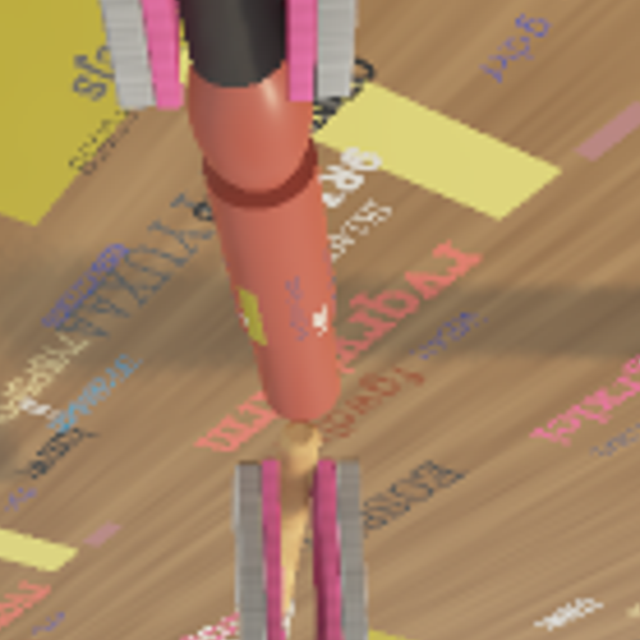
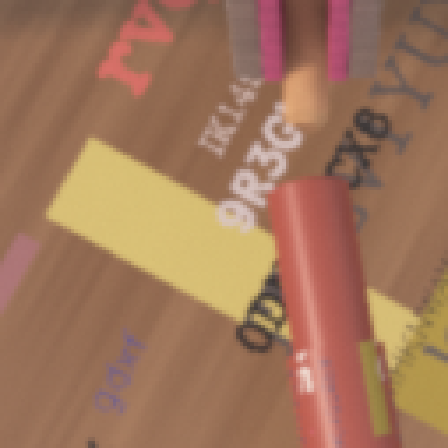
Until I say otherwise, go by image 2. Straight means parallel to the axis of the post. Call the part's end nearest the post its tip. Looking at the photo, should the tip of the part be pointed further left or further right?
It should be pointed further right.
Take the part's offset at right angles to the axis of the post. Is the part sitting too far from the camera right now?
Yes
